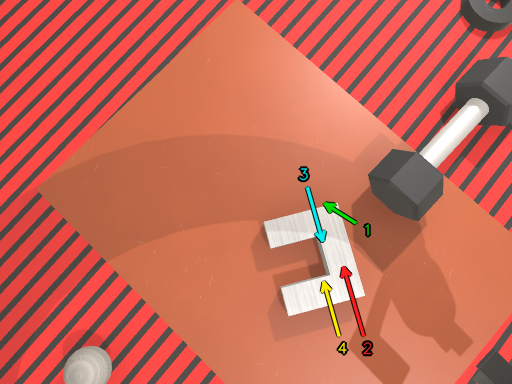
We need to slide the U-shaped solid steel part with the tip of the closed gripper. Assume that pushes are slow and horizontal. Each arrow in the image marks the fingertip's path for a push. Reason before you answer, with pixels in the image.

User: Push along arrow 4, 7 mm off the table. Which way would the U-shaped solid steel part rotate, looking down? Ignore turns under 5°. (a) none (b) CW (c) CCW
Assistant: Center of mass: [317, 256]
Path: [338, 335] to [324, 282]
The line of the push goes through the center of mass.
That leaves almost no lever to turn it.
Answer: a
